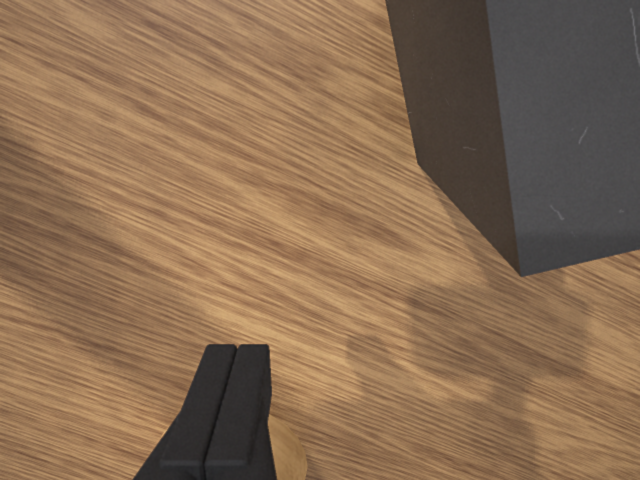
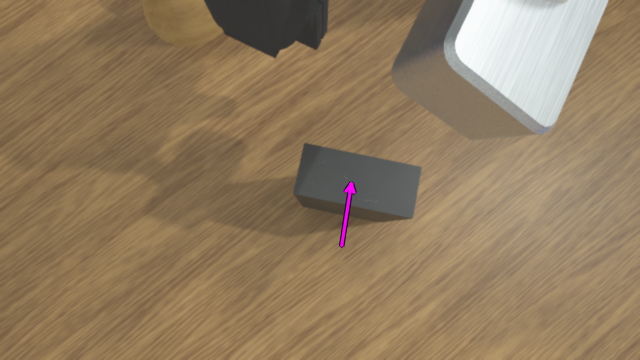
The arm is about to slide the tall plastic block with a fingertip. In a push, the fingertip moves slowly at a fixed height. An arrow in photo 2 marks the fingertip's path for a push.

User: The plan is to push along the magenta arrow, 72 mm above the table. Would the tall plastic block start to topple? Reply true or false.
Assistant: true
